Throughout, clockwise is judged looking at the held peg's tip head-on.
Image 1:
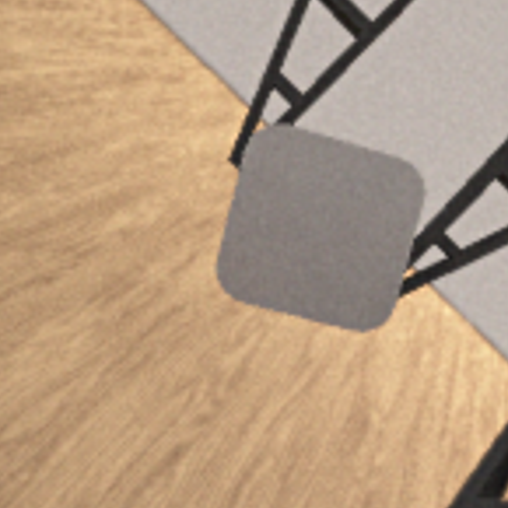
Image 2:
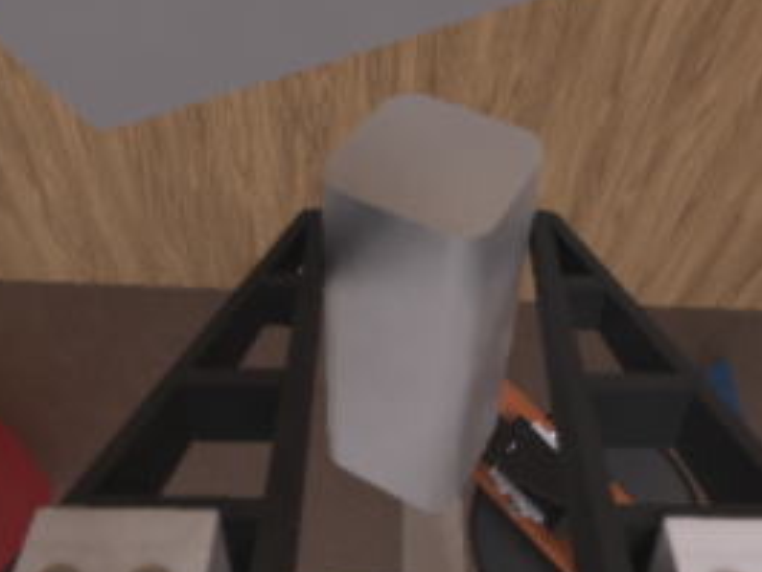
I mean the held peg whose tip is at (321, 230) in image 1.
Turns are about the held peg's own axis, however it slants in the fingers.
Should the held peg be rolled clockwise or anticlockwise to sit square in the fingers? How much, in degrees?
Clockwise, 28°
